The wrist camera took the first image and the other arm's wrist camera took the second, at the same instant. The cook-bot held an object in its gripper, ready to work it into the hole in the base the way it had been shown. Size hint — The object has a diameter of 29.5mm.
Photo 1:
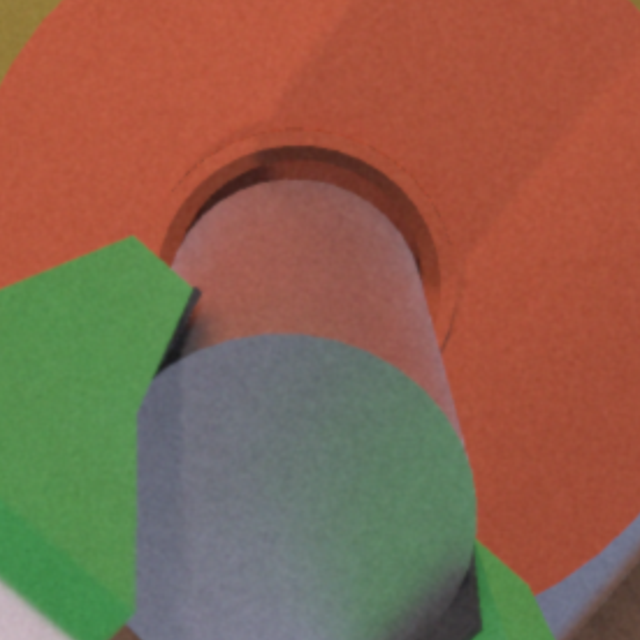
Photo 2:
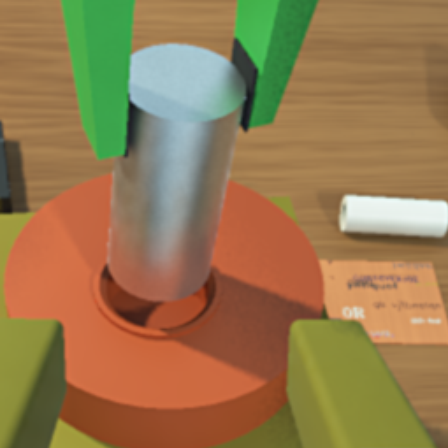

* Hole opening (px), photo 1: (299, 286)
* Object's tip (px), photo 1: (294, 304)
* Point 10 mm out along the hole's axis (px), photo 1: (295, 303)
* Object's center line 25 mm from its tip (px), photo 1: (291, 371)
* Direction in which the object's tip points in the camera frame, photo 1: [-0.05, -0.24, 0.97]
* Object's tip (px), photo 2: (159, 262)
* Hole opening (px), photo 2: (157, 284)
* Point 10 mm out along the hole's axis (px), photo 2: (158, 261)
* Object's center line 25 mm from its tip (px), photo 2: (167, 197)
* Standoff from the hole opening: 10 mm
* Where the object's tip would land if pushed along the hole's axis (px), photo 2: (158, 284)
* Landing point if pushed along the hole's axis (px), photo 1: (298, 287)
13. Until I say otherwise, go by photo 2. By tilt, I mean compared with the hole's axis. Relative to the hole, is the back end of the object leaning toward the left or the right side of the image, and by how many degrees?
Toward the right side, 3 degrees
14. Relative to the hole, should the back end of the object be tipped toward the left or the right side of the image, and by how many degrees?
Toward the left side, 3 degrees
